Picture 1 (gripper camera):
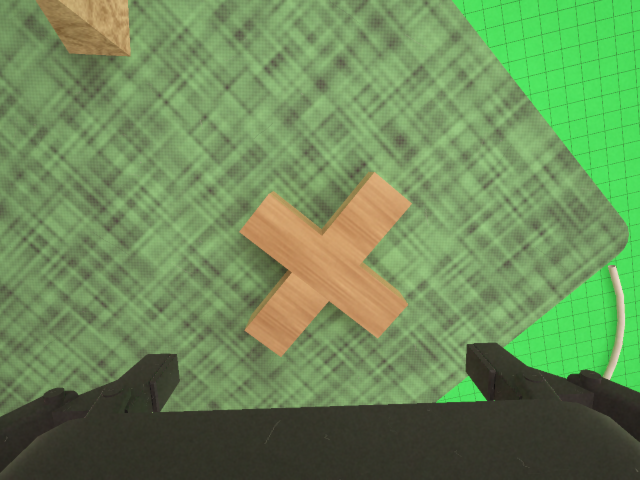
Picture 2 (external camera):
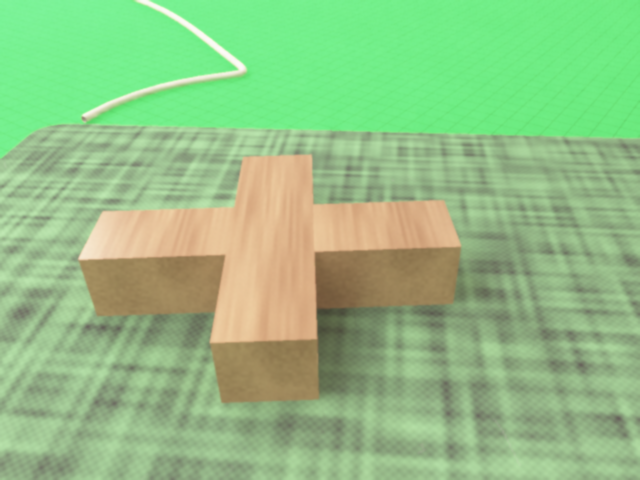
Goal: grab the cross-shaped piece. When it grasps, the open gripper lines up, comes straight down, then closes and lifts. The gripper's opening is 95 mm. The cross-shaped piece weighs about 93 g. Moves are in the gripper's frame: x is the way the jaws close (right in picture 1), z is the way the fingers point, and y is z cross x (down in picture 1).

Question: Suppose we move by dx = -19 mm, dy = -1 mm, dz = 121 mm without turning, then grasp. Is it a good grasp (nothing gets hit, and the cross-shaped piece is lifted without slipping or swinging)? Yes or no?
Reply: No

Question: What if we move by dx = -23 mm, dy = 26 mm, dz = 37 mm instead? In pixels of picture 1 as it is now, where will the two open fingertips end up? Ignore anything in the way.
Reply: (164, 378) and (379, 370)

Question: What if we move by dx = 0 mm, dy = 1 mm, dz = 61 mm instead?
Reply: (224, 304) and (416, 297)

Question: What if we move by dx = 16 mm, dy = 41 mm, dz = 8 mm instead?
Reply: (239, 454) and (494, 445)

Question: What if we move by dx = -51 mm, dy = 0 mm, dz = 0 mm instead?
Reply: (26, 372) and (313, 362)

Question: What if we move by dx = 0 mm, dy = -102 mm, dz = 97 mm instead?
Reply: (224, 96) and (402, 90)

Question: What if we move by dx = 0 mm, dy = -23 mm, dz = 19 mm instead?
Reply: (191, 282) and (447, 273)

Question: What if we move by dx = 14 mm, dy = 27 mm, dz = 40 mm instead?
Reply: (247, 375) and (458, 368)
